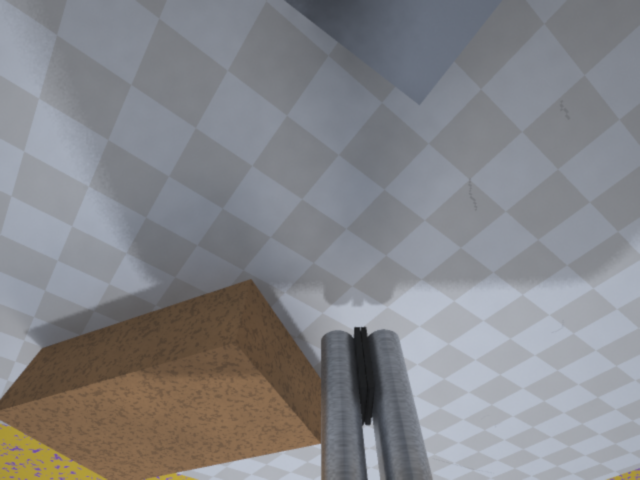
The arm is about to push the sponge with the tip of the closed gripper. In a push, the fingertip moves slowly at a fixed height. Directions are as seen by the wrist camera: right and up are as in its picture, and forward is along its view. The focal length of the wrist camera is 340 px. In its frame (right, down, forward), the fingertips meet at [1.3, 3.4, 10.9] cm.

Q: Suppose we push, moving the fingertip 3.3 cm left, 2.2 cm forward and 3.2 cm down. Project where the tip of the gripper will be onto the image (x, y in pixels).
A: [266, 411]

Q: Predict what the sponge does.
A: It slides, and turns clockwise by about 15° (seen from above).
